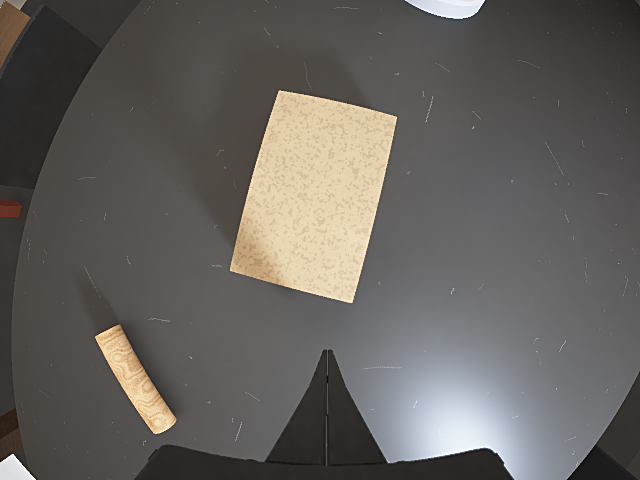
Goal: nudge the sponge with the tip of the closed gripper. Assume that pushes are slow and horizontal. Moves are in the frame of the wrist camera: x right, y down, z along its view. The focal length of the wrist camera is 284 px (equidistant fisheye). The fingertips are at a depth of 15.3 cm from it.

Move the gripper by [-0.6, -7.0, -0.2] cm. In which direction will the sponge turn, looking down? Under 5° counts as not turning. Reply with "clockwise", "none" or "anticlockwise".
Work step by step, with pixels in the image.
The push goes from [327, 354] to [317, 230].
In the image, it goes mostly up.
The center of mass is at [315, 194].
The push's line passes through the center of mass.
Pushing up, through the center of mass, slides it with almost no turn.
Answer: none

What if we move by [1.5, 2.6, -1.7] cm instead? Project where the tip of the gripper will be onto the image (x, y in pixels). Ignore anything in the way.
[356, 406]

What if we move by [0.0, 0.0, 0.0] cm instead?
[327, 354]
